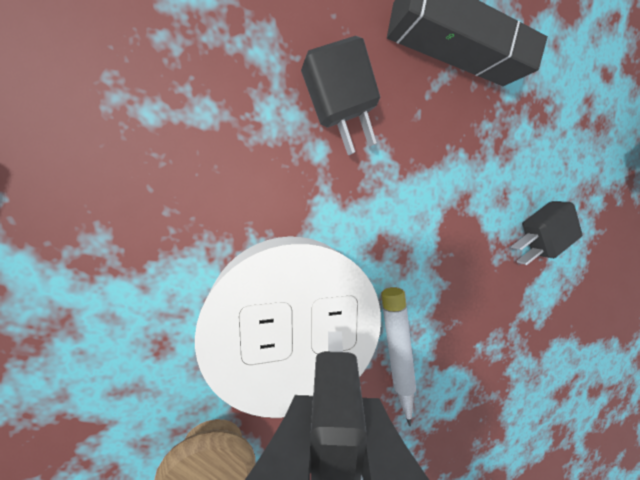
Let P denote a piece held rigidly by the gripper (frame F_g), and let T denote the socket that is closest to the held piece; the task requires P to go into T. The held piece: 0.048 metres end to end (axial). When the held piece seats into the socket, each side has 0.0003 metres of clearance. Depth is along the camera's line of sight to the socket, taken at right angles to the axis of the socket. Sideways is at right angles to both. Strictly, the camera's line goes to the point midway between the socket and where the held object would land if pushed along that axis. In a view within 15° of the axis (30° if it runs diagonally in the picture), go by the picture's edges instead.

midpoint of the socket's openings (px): (335, 325)
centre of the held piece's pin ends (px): (334, 342)
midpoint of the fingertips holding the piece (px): (336, 408)
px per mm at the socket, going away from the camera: 1.7
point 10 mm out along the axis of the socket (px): (341, 336)
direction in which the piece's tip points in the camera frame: [0.04, -0.38, 0.92]
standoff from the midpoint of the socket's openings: 7.8 mm
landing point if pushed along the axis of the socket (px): (329, 333)
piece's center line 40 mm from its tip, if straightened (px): (373, 415)
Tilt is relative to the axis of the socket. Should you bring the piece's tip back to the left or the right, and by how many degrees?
The left, 20°
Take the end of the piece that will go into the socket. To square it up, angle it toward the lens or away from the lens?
Away from the lens
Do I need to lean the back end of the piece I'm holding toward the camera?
Yes.
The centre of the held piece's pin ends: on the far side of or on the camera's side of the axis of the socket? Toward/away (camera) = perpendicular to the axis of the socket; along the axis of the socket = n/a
far side
